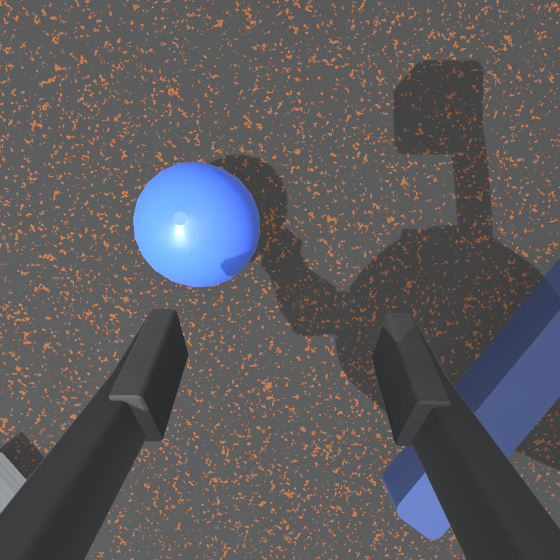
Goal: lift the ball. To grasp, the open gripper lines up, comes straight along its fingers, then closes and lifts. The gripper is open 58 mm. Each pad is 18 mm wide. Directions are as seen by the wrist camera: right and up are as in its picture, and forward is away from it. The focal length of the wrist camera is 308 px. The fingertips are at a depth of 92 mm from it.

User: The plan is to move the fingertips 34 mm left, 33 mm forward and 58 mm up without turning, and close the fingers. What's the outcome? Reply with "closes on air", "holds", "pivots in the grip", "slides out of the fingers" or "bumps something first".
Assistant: holds

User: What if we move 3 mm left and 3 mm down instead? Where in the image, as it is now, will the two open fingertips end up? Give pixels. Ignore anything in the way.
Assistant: (174, 342) and (369, 345)

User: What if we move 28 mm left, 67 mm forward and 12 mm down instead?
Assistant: (170, 333) and (282, 335)
